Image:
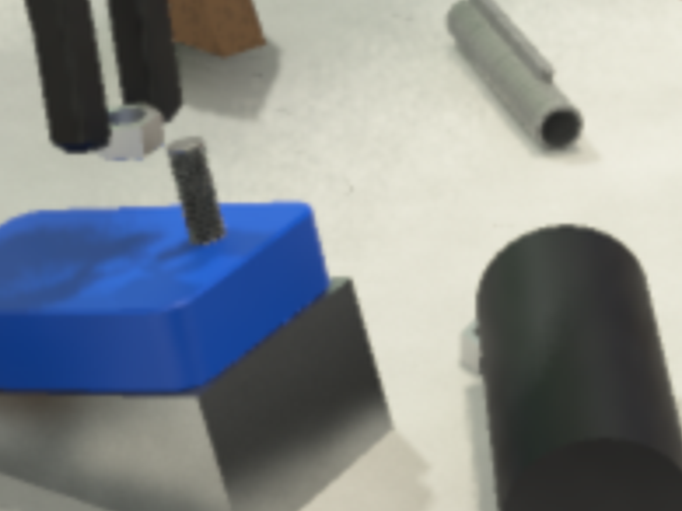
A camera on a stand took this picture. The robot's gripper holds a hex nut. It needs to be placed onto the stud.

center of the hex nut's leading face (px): (128, 148)
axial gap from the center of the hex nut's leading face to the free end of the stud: 0.0009 m
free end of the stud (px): (184, 143)
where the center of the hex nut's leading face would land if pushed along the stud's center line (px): (129, 154)

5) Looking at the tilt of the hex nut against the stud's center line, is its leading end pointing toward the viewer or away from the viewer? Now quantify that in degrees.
away, 6°
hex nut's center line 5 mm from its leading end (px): (124, 117)
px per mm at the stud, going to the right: 6.8

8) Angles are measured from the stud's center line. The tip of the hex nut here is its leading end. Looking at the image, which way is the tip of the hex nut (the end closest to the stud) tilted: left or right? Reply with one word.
left

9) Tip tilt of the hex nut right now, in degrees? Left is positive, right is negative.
+7°
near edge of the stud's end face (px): (185, 148)
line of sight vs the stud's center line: 75°
